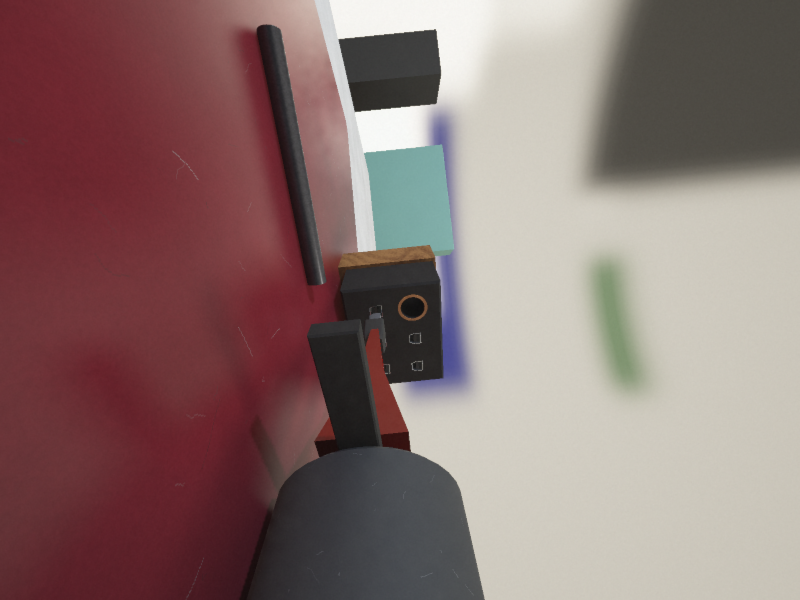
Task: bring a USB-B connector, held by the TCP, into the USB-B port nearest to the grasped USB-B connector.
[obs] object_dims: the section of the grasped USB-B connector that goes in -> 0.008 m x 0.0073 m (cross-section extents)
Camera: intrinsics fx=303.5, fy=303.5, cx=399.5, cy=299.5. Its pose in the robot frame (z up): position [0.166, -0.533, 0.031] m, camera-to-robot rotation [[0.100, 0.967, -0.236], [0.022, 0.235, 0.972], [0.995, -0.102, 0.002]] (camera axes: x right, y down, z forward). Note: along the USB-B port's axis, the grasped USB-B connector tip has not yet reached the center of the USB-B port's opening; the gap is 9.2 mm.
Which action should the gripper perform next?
It's lined up and straight, so guide it straight in.
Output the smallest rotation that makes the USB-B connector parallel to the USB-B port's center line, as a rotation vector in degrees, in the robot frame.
[0, 0, 0]
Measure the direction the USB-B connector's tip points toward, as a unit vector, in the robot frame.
[-0.65, 0.76, 0.00]
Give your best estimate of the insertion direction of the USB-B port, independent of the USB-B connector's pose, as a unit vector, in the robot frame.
[-0.65, 0.76, 0.00]
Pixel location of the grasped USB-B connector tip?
(375,318)
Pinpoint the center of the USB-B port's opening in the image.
(375,311)
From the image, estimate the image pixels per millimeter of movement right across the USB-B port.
1.4
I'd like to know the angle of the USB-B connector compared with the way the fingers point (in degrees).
0
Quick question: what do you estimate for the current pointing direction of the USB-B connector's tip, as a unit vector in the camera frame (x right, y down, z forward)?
[-0.05, -0.45, 0.89]
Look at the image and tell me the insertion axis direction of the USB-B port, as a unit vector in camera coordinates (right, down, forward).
[-0.05, -0.45, 0.89]
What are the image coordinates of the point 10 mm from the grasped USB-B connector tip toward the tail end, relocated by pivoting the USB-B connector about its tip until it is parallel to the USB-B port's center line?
(375,326)
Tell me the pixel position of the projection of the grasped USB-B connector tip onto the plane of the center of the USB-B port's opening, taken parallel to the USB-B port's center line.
(375,311)
